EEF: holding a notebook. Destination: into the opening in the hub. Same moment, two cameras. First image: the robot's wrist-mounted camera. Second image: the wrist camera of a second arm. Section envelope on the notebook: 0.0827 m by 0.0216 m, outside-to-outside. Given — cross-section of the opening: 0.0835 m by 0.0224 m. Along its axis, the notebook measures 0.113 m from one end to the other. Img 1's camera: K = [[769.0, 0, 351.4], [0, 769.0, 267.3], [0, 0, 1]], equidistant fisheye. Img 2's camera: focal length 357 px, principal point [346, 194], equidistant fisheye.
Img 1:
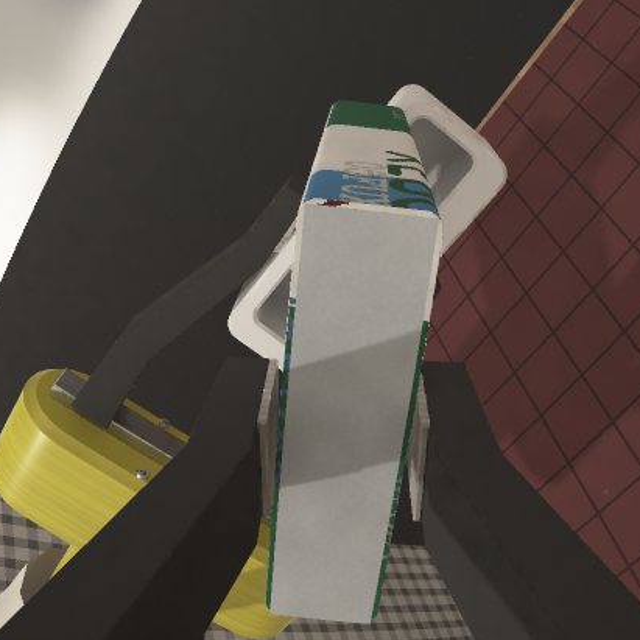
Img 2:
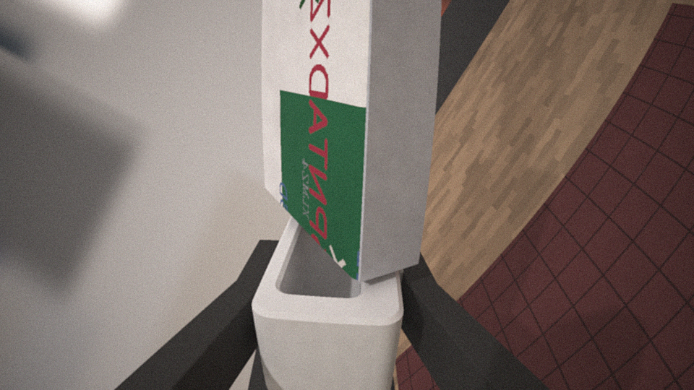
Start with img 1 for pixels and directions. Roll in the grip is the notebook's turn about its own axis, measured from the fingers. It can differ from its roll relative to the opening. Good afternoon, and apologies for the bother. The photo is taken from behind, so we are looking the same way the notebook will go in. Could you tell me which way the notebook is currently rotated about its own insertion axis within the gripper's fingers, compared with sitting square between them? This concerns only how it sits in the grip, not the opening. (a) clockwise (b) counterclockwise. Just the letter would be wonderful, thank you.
a
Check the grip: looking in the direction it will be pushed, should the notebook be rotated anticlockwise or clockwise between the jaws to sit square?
It should be rotated anticlockwise between the jaws.
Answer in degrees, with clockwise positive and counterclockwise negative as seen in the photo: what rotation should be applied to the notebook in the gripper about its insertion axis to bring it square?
-5°
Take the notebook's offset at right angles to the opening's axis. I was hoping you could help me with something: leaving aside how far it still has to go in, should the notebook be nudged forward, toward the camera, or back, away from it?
back
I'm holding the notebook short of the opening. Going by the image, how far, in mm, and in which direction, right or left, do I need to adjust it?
2.4 mm, right
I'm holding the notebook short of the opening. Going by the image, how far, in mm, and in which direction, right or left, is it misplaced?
2.4 mm, left
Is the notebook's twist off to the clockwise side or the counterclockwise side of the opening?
counterclockwise
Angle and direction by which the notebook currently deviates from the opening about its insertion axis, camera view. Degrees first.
32° counterclockwise
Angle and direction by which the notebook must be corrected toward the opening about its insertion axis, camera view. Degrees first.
32° clockwise
